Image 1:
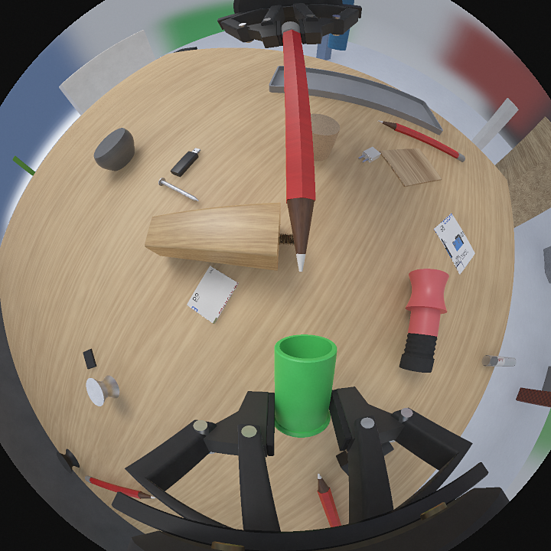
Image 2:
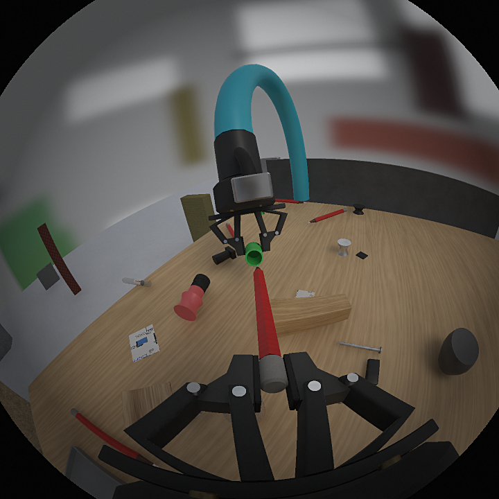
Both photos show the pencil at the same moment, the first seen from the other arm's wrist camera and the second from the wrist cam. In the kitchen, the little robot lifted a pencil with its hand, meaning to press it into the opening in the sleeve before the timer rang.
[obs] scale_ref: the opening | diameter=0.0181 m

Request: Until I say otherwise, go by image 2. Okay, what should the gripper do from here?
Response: It's lined up and straight, so push it straight in.
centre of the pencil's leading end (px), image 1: (300, 271)
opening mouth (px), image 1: (305, 345)
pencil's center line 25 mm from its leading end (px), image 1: (300, 196)
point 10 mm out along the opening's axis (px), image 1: (307, 318)
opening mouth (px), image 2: (254, 257)
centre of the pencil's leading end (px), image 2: (257, 266)
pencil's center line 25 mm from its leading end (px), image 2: (258, 274)
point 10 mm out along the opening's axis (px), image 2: (254, 260)
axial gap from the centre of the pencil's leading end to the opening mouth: 25 mm
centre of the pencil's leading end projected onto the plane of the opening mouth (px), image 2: (256, 259)
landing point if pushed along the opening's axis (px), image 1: (299, 343)
